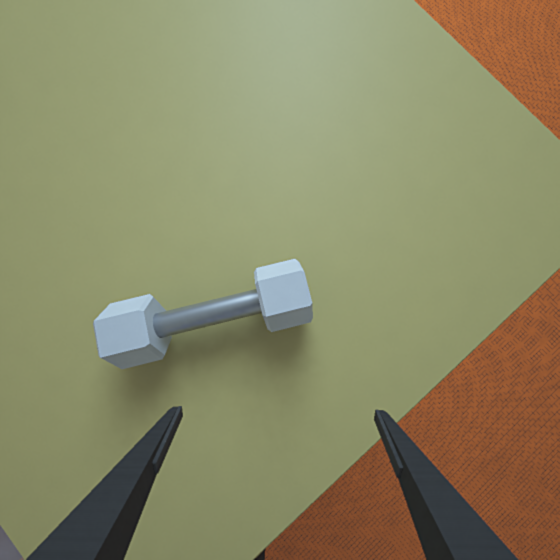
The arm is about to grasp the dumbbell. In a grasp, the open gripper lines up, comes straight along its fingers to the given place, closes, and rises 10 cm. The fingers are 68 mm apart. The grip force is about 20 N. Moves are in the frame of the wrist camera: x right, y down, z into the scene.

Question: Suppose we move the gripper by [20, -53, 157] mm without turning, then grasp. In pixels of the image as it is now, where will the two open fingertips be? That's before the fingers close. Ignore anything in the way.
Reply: [264, 272] and [337, 274]

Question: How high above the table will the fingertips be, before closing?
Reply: 41 mm

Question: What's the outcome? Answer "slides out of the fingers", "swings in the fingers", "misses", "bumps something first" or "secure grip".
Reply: bumps something first
